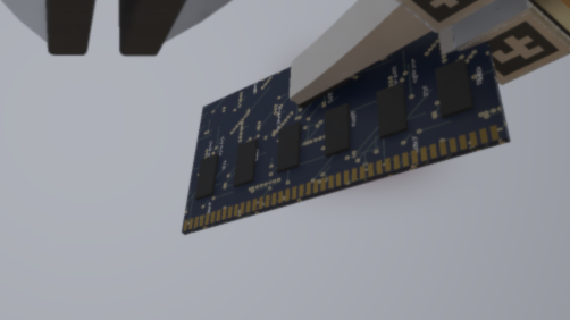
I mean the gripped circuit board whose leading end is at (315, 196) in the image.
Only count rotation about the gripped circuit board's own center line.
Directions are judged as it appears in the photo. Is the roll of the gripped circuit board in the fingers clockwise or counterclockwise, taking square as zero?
Clockwise
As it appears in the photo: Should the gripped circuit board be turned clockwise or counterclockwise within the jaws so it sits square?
Counterclockwise
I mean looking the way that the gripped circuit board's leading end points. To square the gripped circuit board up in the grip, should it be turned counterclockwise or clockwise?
Clockwise
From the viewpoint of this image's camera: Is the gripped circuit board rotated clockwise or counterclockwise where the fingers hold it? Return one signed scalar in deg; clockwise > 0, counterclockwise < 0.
9
